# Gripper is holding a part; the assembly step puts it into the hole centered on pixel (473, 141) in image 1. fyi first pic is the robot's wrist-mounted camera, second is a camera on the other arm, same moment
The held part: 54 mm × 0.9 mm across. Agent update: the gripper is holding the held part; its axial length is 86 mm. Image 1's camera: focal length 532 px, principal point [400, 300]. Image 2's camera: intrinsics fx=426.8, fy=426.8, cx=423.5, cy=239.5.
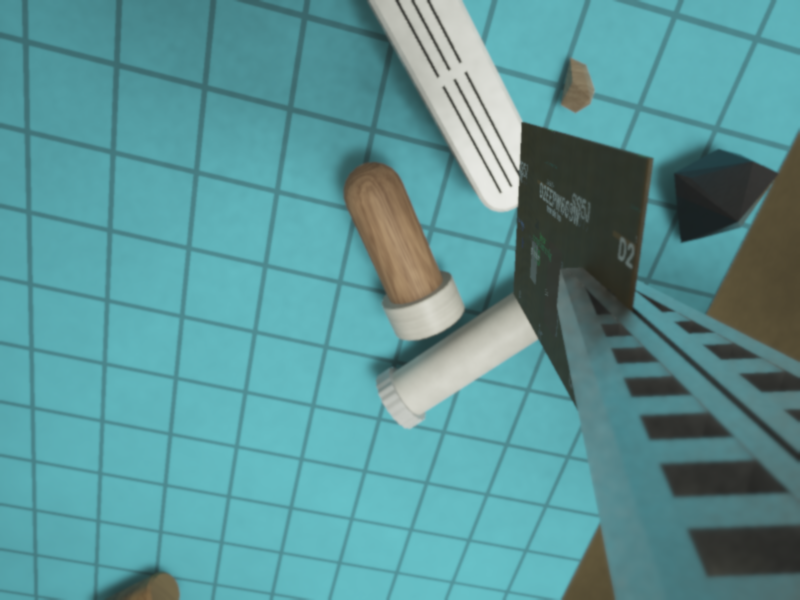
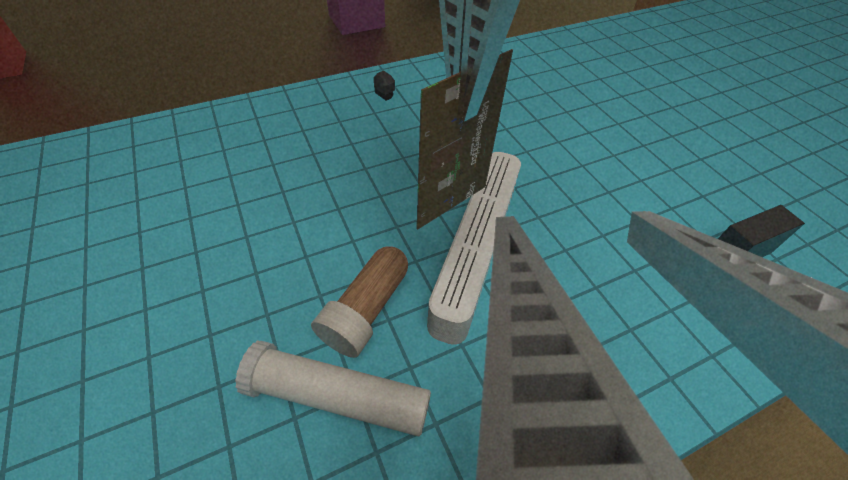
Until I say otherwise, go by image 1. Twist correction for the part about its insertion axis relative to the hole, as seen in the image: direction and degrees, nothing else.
counterclockwise 30°
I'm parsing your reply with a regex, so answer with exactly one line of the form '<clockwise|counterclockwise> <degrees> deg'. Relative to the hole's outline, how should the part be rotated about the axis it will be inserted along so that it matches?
counterclockwise 30 deg
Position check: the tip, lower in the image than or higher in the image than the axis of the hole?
lower
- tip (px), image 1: [518, 212]
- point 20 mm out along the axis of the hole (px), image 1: [479, 146]
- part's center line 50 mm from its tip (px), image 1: [564, 261]
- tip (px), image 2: [452, 207]
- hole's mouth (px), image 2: [453, 273]
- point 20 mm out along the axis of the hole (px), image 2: [455, 258]
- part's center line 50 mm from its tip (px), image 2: [461, 137]
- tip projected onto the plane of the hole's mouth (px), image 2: [443, 285]
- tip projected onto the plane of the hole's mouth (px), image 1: [478, 170]
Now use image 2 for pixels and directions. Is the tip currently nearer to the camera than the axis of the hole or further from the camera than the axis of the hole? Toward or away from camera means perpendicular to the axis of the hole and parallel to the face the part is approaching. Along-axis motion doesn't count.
nearer
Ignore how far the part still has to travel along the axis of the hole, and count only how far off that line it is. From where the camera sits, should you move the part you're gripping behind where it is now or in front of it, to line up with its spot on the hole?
Behind
